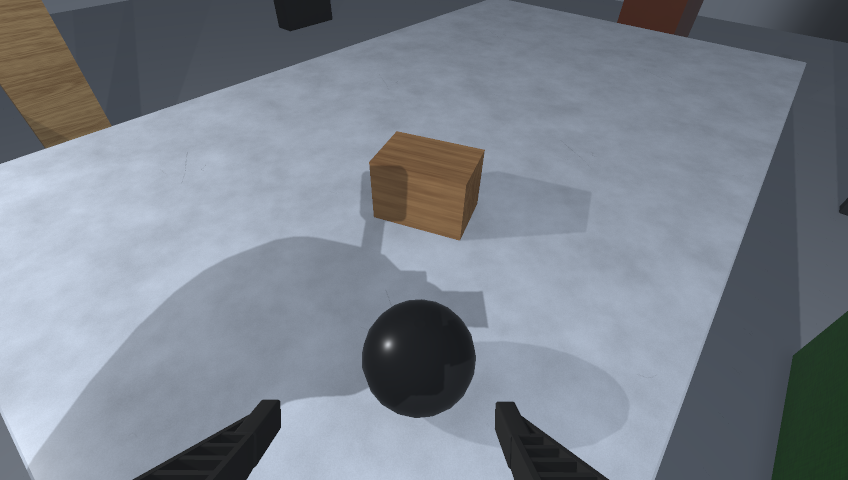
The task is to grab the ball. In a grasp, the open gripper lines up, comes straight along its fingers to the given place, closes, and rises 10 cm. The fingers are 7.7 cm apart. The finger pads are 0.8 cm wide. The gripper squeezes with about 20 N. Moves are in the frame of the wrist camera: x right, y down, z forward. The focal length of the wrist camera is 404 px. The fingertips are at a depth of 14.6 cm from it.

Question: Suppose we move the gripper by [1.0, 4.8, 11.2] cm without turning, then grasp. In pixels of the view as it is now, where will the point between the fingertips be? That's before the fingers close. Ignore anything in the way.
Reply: [419, 414]

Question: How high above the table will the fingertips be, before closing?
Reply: 1.8 cm

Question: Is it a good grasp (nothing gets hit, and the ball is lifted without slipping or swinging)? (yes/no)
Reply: no

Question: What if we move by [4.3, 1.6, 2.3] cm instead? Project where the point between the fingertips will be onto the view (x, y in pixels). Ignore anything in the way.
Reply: [495, 428]

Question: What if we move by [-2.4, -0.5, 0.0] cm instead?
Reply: [322, 402]

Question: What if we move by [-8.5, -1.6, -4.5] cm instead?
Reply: [31, 428]

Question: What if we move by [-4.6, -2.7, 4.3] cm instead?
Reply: [297, 317]

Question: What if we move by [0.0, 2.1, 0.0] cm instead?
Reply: [388, 472]

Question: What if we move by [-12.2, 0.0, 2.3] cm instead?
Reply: [103, 390]

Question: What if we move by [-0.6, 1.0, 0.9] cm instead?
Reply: [375, 429]

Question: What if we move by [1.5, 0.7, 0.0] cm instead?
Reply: [428, 433]
